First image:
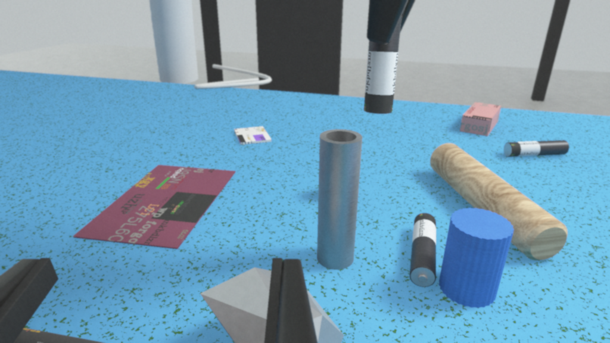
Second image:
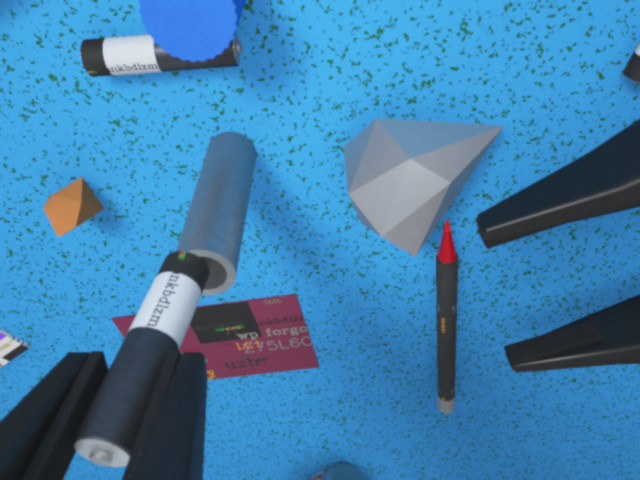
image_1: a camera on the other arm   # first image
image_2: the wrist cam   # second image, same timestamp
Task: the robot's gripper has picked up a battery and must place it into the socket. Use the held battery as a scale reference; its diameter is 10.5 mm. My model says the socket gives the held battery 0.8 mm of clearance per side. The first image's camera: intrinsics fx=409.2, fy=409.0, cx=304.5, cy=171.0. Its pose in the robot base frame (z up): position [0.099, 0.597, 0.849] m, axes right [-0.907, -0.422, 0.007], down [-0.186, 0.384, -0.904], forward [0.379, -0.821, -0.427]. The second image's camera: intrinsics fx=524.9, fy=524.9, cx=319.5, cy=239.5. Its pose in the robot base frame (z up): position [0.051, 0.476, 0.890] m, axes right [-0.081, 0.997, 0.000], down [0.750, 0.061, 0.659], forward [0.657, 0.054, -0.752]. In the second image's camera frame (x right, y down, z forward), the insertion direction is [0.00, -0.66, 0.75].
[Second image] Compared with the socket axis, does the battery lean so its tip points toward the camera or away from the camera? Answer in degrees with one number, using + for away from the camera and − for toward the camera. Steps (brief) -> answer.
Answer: If it were straight, the battery would be seen about 46° from end-on
It's seen about 50° from end-on
Its tail end leans 50 - 46 = 4° away from the camera, so its tip points toward the camera
=> -4
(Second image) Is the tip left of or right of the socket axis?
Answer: left
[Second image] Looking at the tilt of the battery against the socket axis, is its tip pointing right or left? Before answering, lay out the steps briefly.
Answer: Tip at (187, 266)
30 mm back along its center line: (135, 380)
If it were straight, that would be at (156, 380)
The difference has a component of 20.6 px left
At about 5.6 px/mm, that's 20.6 / 5.6 = 3.7 mm
Its tail end leans asin(3.7 / 30) = 7° that way, so its tip points right
=> right
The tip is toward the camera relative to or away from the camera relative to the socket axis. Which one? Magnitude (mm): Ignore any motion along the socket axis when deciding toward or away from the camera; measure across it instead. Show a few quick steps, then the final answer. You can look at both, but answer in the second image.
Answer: The second image: tip at (187, 266), socket at (203, 273)
The first image: tip at (377, 111), socket at (341, 136)
Let g be the gap along the axis, d the offset away from the second image's camera, and s the offset to the right in the second image
s ≈ -4.1 mm
In the second image it looks -0.8 mm out along the axis: 0.72 g + 0.69 d + 0.01 s = -0.8
In the first image it looks 13.2 mm across the axis (right is positive): -0.84 d - 0.55 s = 13.2
Solving: g = 11.4 mm, d = -13.0 mm
=> toward, 13.0 mm
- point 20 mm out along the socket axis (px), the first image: (343, 85)
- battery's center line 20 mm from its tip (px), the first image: (382, 55)
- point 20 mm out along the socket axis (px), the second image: (189, 334)
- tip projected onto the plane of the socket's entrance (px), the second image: (196, 233)
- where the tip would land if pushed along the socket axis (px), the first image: (375, 141)
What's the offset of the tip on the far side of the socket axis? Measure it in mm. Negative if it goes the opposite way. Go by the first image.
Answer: -3.2
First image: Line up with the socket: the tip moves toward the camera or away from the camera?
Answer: away
